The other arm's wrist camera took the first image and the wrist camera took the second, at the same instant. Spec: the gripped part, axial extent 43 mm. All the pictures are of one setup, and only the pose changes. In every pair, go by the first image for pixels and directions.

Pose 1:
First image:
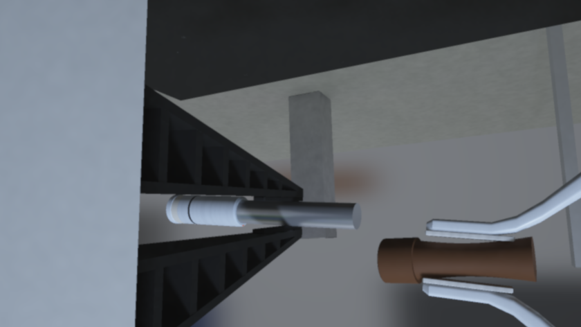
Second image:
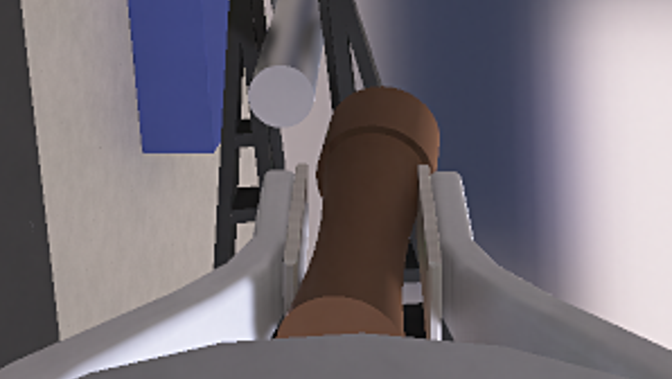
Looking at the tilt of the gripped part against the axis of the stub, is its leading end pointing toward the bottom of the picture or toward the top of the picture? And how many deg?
5° down
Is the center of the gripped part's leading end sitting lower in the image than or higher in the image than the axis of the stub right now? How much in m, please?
0.0138 m lower
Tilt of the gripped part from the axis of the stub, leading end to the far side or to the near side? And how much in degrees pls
5° to the far side
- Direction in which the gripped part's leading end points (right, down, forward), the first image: [-0.87, 0.10, 0.49]

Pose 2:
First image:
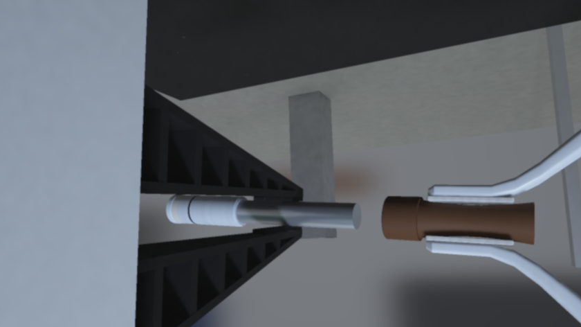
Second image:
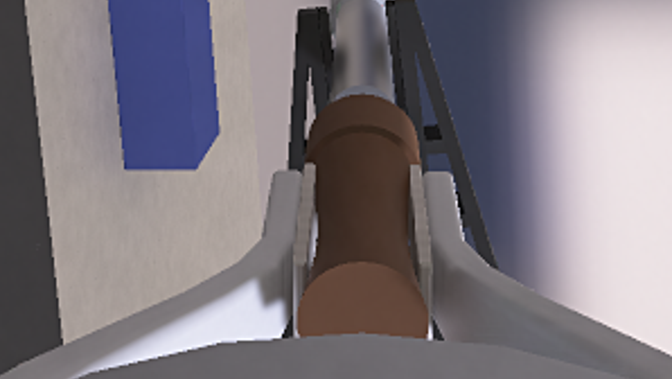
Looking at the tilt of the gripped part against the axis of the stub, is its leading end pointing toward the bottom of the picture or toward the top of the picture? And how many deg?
0°
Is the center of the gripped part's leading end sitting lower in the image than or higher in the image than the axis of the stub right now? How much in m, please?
0.0000 m
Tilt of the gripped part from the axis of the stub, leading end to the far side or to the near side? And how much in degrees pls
0°
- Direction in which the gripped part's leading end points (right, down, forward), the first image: [-0.91, -0.01, 0.42]
